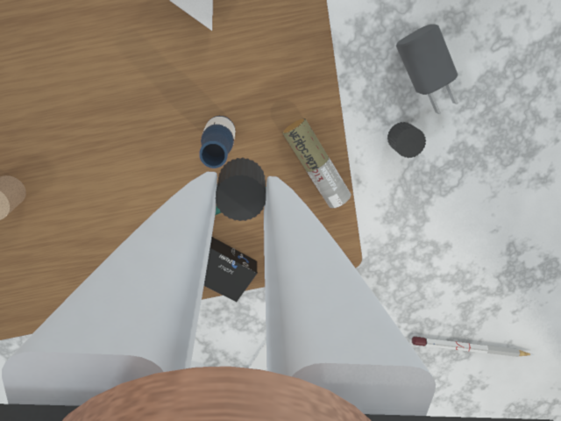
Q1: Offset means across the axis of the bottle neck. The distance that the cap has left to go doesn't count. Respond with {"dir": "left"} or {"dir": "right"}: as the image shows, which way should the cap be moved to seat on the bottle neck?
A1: {"dir": "left"}
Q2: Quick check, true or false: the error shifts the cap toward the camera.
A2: True
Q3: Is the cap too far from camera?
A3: No
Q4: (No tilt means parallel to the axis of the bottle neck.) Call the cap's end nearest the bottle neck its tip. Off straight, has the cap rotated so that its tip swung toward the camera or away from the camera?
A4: Toward the camera
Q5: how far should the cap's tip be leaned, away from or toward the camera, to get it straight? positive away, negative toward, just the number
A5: +4°
